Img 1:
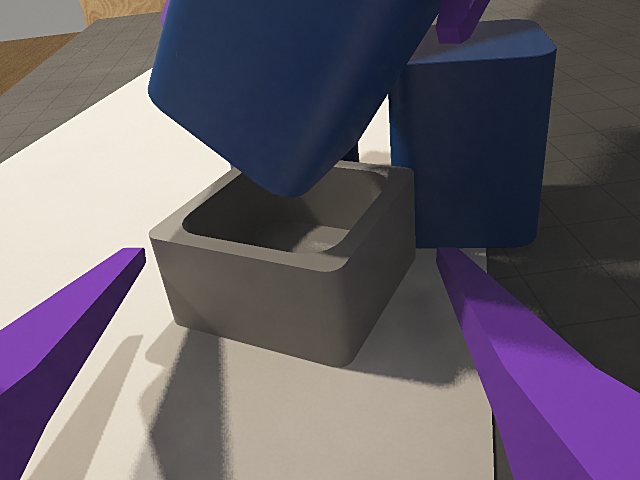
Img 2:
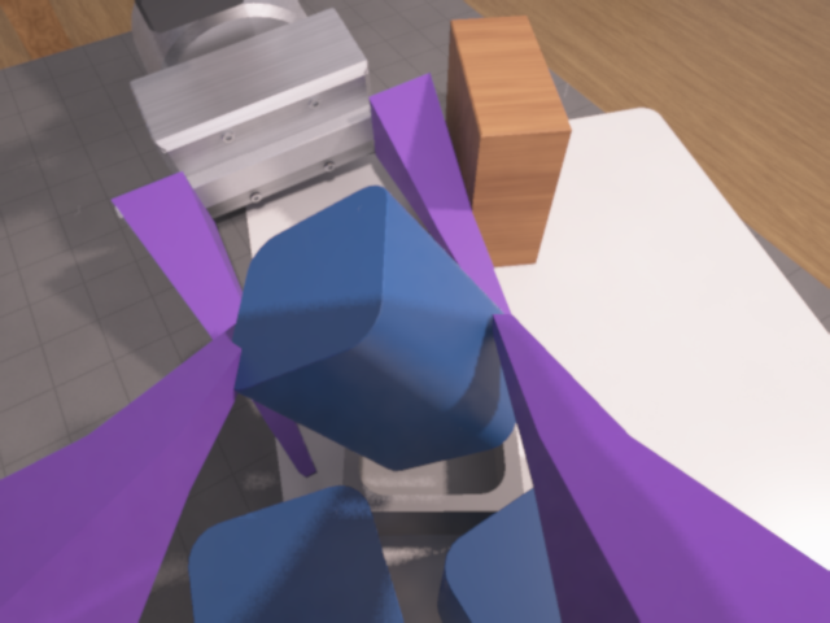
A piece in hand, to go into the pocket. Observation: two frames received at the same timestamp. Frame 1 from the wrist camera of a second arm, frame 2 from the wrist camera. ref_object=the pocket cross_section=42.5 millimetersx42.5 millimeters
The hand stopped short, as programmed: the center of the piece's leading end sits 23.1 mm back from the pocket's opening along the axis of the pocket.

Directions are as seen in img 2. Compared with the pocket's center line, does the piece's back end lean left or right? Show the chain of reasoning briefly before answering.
Bottom at [442, 386]
50 mm back along its center line: [317, 293]
If it were straight, that would be at [452, 272]
The difference has a component of 136.3 px left
At about 4.84 px/mm, that's 136.3 / 4.84 = 28.2 mm
Its back end leans asin(28.2 / 50) = 34° that way, so its bottom points right
=> left
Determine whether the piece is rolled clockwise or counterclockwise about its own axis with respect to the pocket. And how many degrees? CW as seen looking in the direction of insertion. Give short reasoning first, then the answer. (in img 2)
Across its bottom, its midline runs from [381, 406] to [512, 365]
Matched to the pocket, that would run from [381, 406] to [512, 364]
So it's rolled about 0°
=> 0°
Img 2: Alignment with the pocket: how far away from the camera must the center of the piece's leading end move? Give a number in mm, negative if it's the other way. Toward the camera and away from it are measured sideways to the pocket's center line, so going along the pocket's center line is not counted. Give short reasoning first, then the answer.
Img 2: bottom at [442, 386], pocket at [431, 424]
Img 1: bottom at [263, 112], pocket at [287, 200]
Let g be the gap along the axis, d the offset away from img 2's camera, and s the offset to the right in img 2
s ≈ 2.5 mm
In img 2 it looks 10.1 mm out along the axis: 0.4 g + 0.92 d - 0.02 s = 10.1
In img 1 it looks 21.0 mm out along the axis: 0.89 g - 0.36 d + 0.28 s = 21.0
Solving: g = 23.2 mm, d = 0.9 mm
=> -0.9
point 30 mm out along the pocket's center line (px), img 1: [269, 82]
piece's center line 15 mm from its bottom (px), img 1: [286, 59]
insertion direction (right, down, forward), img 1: [0.10, 0.84, 0.53]
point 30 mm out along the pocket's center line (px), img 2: [433, 377]
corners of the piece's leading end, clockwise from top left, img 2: [383, 344], [505, 299], [520, 442], [377, 477]
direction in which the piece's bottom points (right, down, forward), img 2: [0.56, 0.49, 0.67]
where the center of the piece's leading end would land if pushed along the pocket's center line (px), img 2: [439, 421]
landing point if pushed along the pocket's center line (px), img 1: [277, 200]
